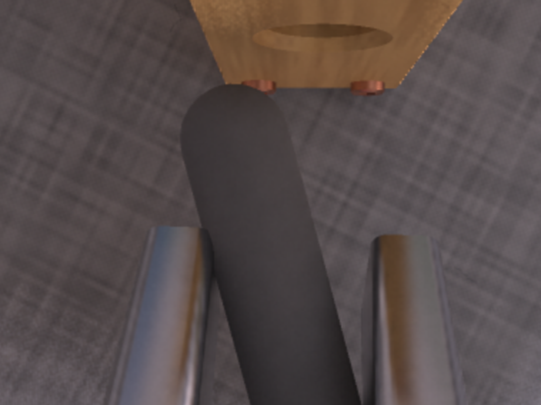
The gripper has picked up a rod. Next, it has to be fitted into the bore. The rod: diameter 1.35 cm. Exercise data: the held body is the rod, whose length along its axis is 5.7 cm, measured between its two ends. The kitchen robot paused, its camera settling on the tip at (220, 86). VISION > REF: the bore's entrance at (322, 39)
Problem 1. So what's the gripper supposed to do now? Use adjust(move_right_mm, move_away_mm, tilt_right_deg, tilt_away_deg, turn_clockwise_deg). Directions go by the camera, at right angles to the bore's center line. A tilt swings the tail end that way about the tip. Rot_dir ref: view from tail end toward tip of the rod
adjust(12.4, 0.8, -15, -1, 0)
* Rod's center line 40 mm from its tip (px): (304, 400)
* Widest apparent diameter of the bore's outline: 114 px
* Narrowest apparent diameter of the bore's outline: 23 px
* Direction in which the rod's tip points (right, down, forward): [-0.26, -0.96, -0.08]
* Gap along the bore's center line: 6.0 mm
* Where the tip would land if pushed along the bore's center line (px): (220, 36)
